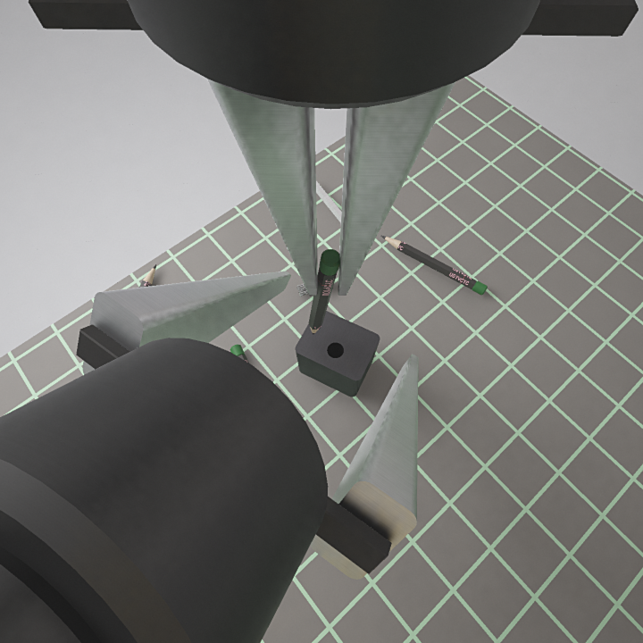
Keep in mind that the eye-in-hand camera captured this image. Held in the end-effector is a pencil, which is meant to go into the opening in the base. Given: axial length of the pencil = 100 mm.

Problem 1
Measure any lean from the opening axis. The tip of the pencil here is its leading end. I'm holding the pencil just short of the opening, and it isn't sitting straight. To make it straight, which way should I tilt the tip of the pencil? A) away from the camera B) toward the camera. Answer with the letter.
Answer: B

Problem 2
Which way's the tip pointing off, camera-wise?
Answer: Away from the camera.

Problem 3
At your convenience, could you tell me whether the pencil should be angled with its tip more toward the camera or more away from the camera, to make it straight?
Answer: Toward

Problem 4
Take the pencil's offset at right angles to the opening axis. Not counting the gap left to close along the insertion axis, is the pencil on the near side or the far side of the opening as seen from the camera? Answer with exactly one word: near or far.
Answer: far

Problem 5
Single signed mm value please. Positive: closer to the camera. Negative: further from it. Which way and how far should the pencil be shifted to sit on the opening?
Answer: 9.7

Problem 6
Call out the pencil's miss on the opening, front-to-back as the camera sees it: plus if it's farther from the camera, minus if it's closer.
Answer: +9.7 mm

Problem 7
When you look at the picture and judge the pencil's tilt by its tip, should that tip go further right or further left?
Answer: The tip should go further right.

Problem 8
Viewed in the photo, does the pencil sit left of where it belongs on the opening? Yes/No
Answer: Yes

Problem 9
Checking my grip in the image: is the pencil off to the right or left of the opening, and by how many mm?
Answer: Left, 15.0 mm

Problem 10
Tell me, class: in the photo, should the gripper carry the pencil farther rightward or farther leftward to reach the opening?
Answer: It should carry it farther rightward.
